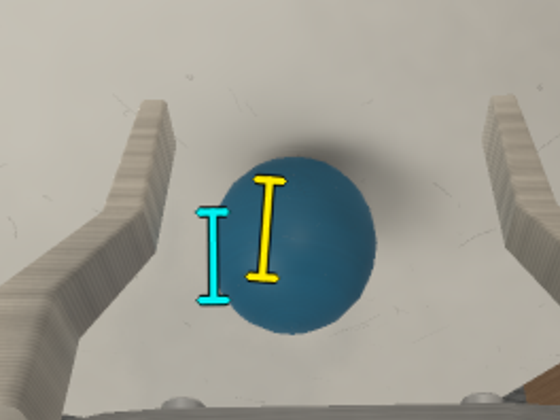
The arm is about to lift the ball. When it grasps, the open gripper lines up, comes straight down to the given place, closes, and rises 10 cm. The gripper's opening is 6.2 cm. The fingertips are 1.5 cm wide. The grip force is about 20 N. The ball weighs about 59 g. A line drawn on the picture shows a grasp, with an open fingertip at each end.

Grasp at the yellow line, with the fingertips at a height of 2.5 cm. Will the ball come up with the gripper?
Yes.
